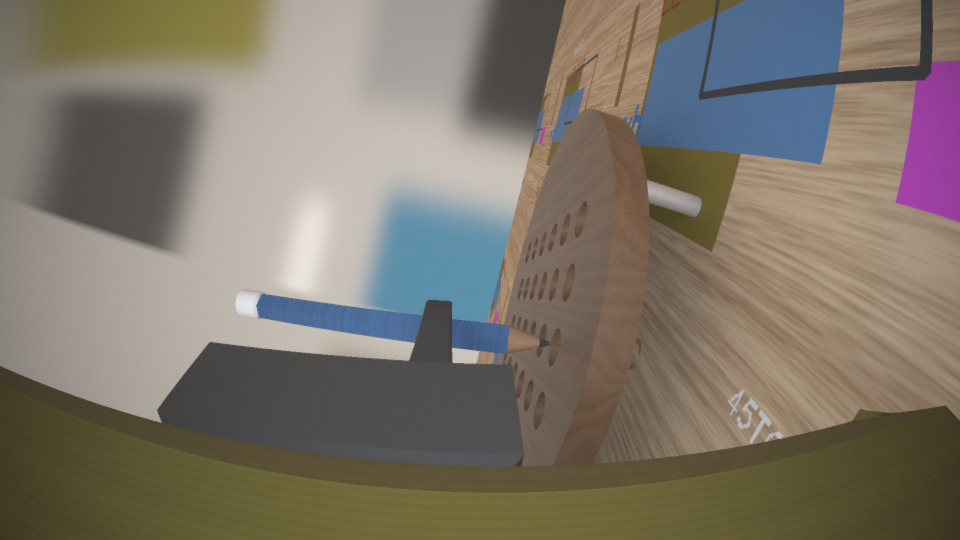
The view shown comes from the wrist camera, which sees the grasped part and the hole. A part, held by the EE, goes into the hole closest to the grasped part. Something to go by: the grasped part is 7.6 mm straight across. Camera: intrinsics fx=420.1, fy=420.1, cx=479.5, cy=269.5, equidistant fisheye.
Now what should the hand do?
Tilt the part's rear end 6 degrees up in the image and 10 degrees closer to the camera, pivoting on its leading end. Move the part 1 mm down in the image. Then push it straight in.
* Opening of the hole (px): [554, 347]
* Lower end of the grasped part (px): [549, 343]
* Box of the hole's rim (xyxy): [548, 328, 560, 366]
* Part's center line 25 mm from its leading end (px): [444, 332]
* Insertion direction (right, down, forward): [0.97, 0.22, 0.03]
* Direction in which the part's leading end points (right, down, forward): [0.99, 0.09, -0.13]
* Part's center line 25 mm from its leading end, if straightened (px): [444, 320]
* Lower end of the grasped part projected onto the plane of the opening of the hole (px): [554, 344]
